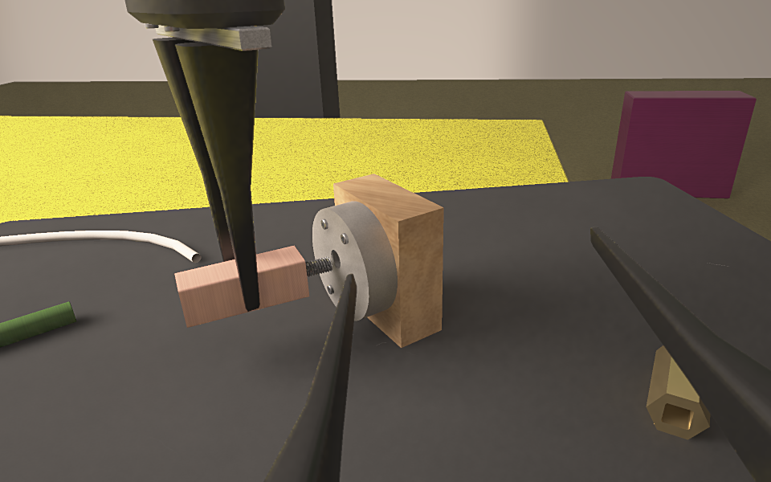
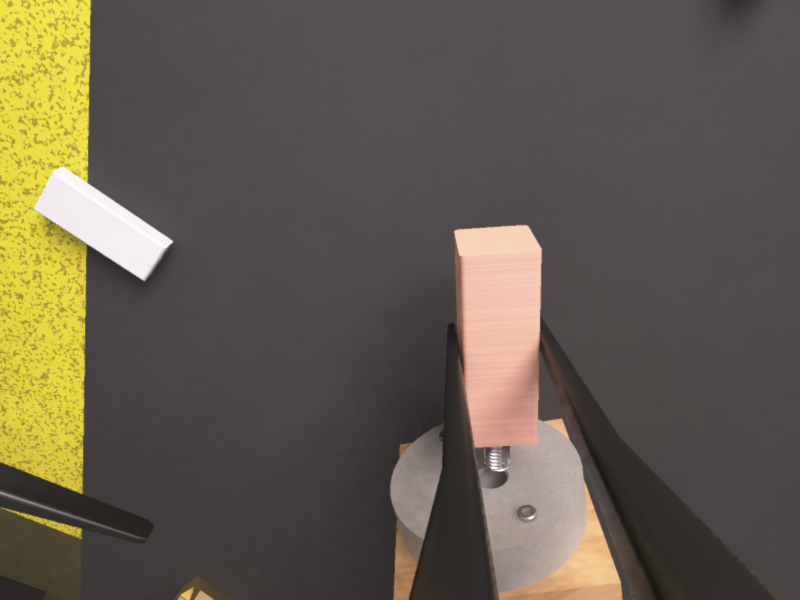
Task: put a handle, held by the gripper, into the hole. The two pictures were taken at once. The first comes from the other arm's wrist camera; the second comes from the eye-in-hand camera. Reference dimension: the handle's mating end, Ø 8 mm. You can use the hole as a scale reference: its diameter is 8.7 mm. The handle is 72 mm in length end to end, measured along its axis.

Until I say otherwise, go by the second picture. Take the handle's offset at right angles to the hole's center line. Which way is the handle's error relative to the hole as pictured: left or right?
Right
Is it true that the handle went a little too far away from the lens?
Yes
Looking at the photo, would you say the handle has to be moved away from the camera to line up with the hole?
No
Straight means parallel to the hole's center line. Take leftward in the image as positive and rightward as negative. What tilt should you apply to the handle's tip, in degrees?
-8°
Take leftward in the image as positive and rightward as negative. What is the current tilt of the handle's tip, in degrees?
8°
